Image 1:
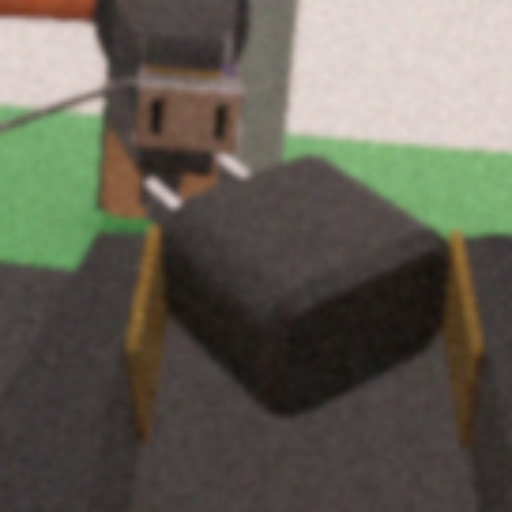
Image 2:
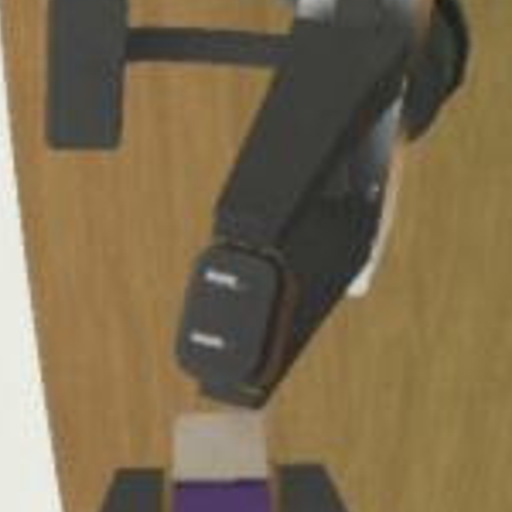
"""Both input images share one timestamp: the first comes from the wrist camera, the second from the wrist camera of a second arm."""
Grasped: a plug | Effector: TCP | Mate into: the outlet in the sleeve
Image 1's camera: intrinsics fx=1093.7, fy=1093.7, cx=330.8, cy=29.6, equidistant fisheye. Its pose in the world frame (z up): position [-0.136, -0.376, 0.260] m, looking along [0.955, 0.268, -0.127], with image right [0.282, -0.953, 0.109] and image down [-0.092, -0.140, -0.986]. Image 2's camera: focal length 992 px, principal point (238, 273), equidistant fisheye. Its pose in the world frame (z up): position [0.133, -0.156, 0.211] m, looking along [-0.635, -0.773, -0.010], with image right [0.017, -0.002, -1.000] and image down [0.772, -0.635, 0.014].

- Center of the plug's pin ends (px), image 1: (184, 184)
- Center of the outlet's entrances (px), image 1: (188, 119)
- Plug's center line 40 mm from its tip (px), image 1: (350, 317)
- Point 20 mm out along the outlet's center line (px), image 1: (191, 141)
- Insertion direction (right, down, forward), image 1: [-0.15, -0.12, 0.98]
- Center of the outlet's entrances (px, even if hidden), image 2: (220, 467)
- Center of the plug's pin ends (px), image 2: (214, 308)
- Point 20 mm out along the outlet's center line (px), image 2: (218, 399)
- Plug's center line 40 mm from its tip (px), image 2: (244, 320)
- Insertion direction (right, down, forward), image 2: [0.03, 0.43, -0.90]
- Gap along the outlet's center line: 50.2 mm
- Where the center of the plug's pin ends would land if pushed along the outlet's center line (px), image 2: (219, 456)
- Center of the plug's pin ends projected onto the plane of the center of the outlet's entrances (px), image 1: (178, 117)
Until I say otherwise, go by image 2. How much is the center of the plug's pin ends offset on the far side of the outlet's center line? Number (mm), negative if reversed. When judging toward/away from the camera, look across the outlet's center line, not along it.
-2.0
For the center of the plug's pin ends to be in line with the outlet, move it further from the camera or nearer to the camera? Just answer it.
Further
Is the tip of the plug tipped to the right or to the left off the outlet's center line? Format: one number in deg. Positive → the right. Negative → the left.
-10
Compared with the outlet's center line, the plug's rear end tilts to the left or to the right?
Right
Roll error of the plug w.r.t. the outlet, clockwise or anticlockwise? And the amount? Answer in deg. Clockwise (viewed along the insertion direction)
Anticlockwise, 12°
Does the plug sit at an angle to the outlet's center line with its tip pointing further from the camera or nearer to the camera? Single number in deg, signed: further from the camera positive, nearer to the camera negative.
-32
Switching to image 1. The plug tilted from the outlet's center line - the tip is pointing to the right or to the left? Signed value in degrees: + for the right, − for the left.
-30
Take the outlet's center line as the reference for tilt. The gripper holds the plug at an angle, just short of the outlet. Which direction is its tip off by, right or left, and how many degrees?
Left, 30 degrees
